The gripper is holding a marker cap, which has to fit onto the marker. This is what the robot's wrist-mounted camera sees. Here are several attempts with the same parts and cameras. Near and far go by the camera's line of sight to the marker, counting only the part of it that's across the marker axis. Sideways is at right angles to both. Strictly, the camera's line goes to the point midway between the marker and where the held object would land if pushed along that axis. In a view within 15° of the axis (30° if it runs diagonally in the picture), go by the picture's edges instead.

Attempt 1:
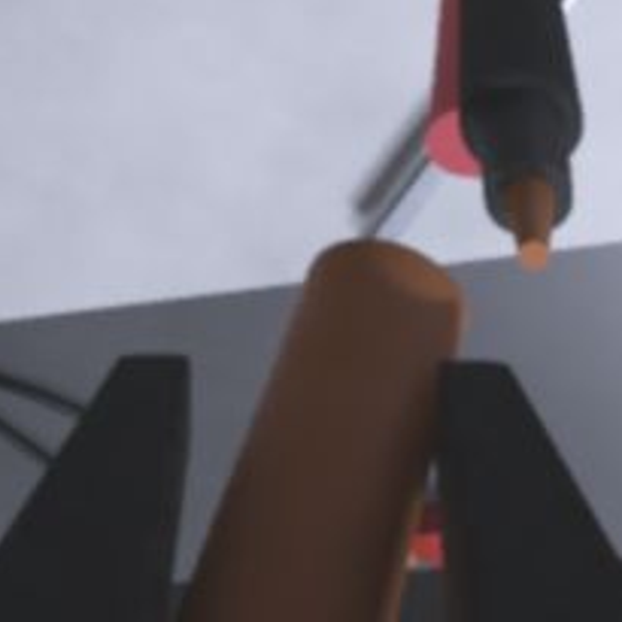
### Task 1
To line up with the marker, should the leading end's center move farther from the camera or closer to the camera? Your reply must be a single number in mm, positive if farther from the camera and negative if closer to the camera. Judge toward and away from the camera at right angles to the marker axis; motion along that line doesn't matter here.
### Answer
4

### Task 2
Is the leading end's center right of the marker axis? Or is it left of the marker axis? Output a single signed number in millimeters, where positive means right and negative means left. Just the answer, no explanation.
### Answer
-14
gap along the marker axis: 11 mm

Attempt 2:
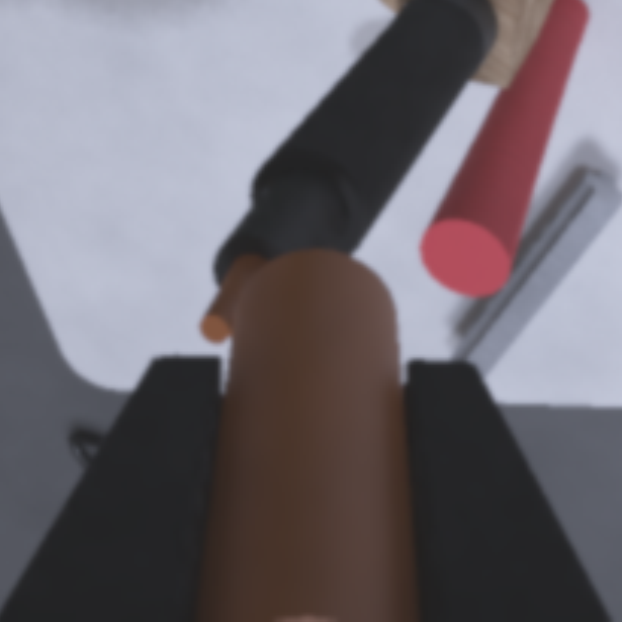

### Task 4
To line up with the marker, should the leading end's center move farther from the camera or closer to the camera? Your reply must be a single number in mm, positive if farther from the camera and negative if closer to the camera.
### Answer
10

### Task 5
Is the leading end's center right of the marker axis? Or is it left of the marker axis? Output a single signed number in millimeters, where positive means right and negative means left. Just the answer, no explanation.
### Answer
7
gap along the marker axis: 3 mm

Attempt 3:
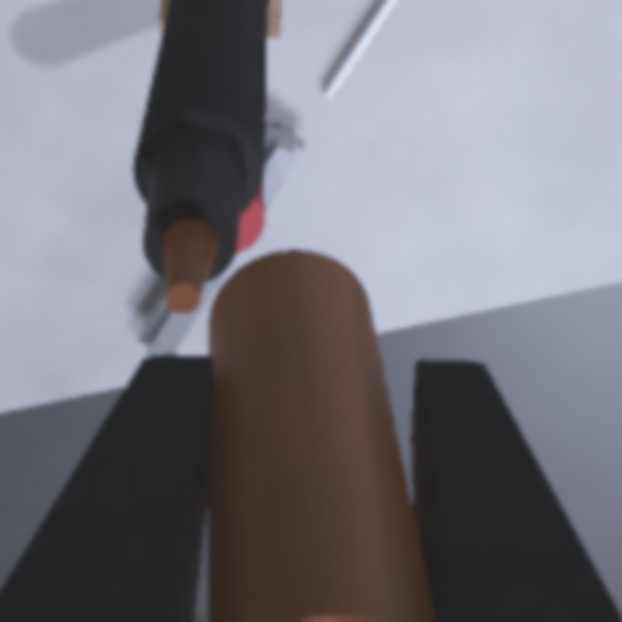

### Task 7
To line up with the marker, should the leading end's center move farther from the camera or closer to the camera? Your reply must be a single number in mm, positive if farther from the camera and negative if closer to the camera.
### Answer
0

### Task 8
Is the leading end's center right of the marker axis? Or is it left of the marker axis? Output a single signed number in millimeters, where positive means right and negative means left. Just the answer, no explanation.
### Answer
10
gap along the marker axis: 2 mm

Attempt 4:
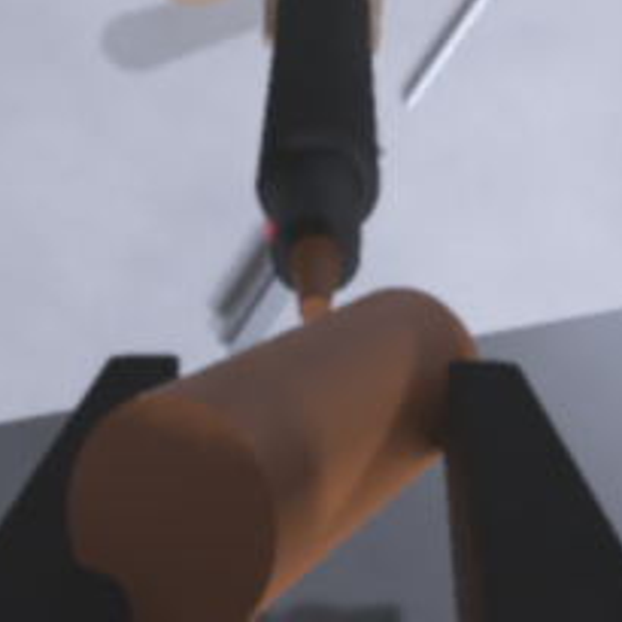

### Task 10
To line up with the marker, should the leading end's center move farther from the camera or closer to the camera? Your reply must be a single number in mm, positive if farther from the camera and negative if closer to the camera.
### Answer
0

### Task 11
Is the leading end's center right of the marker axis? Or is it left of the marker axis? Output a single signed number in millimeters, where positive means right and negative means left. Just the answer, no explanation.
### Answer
8
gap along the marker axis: 9 mm

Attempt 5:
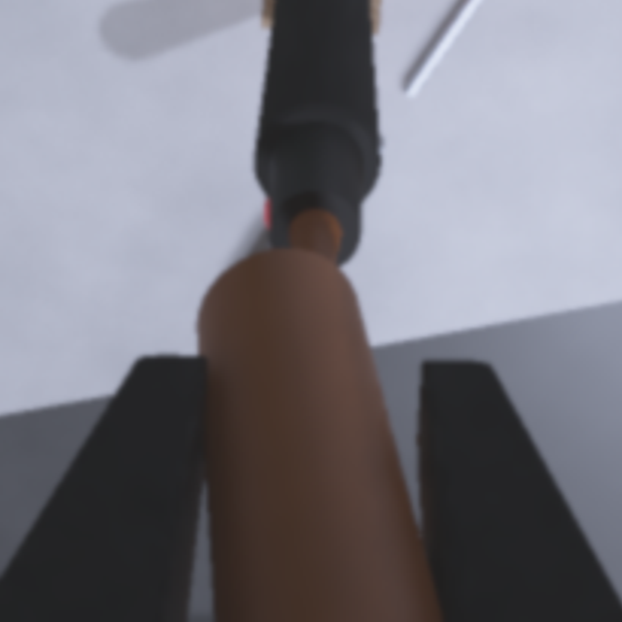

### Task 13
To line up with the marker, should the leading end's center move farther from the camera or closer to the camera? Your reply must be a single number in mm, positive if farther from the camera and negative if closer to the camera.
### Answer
0

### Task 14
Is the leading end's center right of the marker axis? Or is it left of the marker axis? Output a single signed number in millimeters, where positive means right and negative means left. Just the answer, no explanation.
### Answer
-3
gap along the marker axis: 5 mm

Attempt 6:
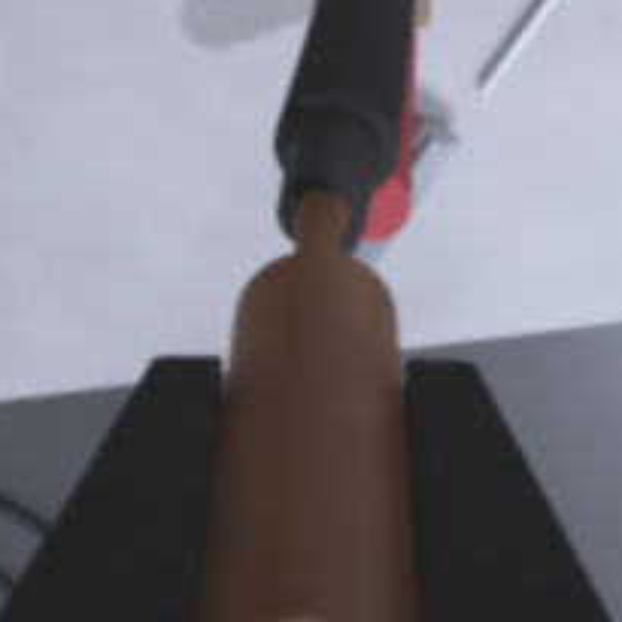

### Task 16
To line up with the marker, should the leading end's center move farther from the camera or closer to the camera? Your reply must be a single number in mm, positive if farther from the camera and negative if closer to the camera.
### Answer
-1

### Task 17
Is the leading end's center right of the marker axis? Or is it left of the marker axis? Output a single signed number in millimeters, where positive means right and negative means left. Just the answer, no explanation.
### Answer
1
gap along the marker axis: 7 mm

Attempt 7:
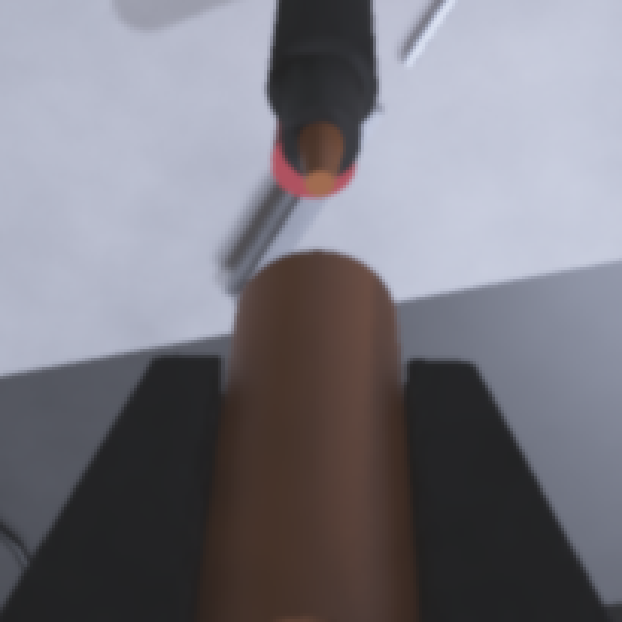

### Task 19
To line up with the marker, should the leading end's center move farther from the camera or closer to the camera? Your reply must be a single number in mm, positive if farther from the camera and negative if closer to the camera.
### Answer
0

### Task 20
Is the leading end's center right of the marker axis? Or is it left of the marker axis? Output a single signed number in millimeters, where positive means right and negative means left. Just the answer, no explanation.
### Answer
0
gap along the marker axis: 25 mm

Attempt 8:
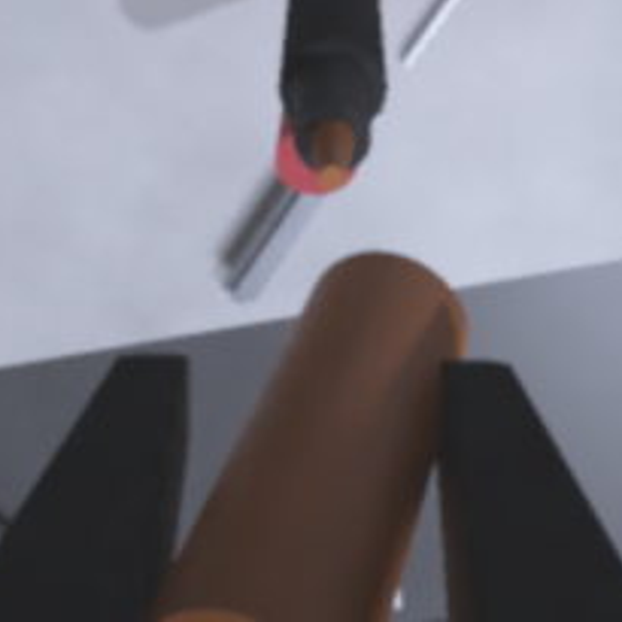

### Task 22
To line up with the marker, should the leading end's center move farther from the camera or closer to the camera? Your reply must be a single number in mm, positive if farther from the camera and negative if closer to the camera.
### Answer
2

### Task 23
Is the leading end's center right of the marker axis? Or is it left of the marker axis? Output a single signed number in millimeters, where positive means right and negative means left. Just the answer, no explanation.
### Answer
5
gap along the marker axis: 31 mm
